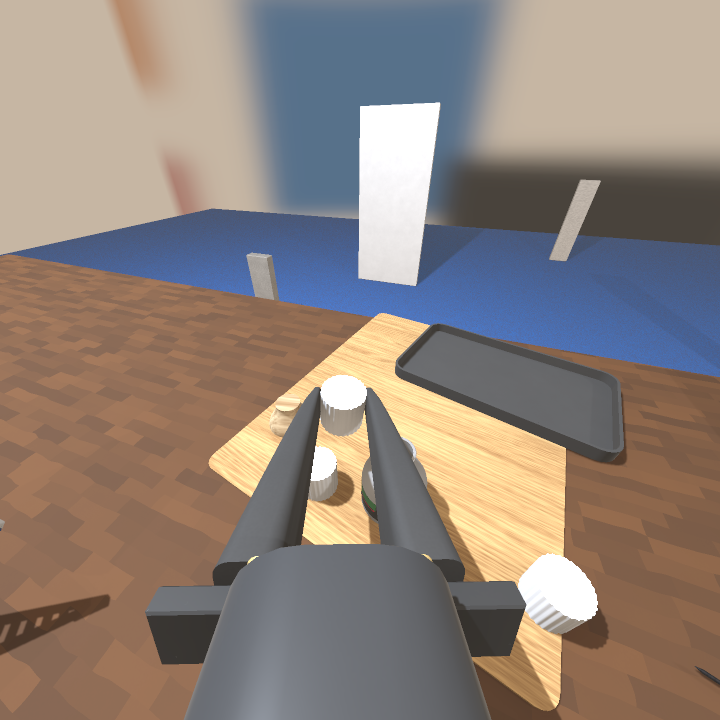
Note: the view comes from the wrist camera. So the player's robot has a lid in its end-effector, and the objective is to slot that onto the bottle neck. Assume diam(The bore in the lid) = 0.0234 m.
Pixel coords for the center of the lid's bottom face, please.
[341, 418]

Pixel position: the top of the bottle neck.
[398, 450]

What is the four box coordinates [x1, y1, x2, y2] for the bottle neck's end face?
[380, 436, 415, 466]

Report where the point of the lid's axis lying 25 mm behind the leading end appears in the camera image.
[343, 393]

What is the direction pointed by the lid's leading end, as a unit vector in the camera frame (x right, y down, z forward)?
[-0.09, 0.74, 0.66]

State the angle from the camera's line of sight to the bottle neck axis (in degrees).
37 degrees

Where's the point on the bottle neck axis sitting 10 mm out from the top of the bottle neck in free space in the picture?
[399, 440]

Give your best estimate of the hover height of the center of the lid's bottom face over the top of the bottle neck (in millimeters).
8 mm

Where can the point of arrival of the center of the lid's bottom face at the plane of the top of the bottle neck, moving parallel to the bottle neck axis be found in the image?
[341, 426]

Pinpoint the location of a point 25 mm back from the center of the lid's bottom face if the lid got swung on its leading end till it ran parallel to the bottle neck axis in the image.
[340, 390]

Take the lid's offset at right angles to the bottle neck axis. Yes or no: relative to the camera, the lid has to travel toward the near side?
Yes

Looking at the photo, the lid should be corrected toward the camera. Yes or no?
Yes

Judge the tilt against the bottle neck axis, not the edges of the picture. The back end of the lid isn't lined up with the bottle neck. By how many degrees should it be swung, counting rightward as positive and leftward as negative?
-5°

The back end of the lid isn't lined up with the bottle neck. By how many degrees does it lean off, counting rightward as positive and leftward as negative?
+5°

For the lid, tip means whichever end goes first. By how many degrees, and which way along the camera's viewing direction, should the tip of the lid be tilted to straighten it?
5° toward the camera

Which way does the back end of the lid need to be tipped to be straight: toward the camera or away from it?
The back end needs to be tipped away from the camera.

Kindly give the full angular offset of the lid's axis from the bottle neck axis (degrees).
7 degrees
